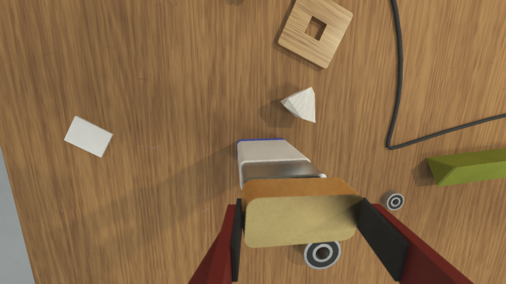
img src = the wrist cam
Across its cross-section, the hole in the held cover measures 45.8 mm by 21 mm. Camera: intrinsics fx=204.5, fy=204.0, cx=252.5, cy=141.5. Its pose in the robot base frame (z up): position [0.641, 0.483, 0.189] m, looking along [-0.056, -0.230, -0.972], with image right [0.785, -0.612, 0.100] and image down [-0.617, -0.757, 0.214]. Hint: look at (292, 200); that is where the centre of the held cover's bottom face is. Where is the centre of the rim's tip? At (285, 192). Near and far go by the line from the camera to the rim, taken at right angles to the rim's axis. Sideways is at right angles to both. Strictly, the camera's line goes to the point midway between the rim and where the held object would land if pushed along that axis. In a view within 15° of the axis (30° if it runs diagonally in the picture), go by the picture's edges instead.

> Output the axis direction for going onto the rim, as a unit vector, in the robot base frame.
[0.00, 0.00, -1.00]
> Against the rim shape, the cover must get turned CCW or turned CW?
CCW
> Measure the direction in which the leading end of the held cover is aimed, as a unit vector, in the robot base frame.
[0.02, 0.13, -0.99]
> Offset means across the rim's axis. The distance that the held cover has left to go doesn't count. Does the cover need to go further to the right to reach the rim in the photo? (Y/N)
N
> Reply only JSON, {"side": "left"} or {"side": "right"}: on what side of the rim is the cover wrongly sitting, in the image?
{"side": "right"}
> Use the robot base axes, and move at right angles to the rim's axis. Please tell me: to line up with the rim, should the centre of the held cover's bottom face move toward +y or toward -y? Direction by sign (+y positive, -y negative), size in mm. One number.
-2.1
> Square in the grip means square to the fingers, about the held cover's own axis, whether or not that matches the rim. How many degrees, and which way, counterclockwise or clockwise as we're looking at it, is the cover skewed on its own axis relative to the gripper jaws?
4 degrees clockwise
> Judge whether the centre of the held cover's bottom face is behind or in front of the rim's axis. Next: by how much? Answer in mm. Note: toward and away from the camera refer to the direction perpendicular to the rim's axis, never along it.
In front, 2.4 mm
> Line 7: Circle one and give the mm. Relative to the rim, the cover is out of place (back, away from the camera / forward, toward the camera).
Forward, toward the camera, 2.4 mm
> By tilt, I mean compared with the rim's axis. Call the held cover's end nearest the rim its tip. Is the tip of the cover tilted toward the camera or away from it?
toward
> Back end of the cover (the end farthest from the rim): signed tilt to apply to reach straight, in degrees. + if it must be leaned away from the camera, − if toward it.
-7°
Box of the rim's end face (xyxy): [243, 173, 326, 211]
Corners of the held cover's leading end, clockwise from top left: (242, 179), (345, 176), (335, 218), (240, 224)
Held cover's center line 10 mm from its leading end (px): (301, 214)
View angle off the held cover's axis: 40 degrees
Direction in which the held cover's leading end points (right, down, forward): [-0.16, -0.32, 0.93]
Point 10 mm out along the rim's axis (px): (290, 202)
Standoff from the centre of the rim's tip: 13.1 mm
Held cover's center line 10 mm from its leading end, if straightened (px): (299, 212)
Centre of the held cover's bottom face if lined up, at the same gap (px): (292, 205)
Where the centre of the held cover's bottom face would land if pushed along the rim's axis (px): (285, 187)
